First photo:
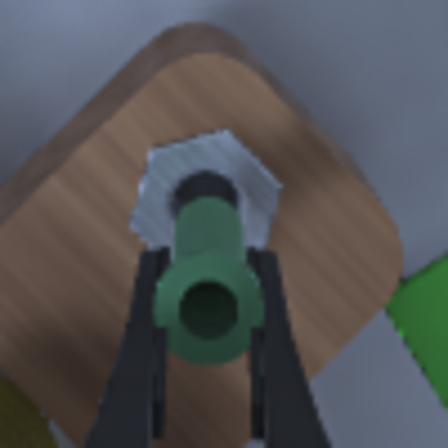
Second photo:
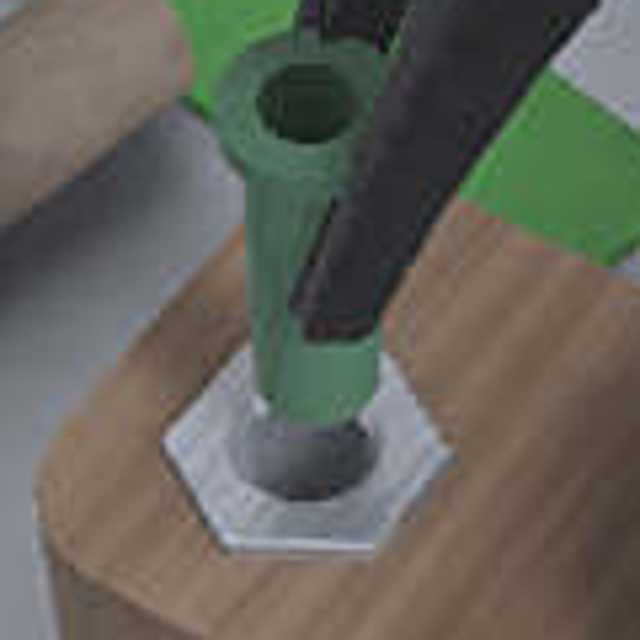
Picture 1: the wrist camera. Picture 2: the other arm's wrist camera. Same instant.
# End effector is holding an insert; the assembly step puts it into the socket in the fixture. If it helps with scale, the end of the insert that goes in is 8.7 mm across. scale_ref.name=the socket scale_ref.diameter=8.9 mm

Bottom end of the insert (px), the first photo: [209, 232]
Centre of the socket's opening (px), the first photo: [206, 207]
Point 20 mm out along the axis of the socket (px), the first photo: [216, 254]
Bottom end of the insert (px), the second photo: [317, 373]
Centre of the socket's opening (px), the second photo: [305, 441]
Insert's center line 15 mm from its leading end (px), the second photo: [312, 236]
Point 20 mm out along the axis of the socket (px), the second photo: [293, 250]
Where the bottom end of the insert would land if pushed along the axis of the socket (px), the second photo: [321, 439]
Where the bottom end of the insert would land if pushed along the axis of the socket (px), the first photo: [205, 216]
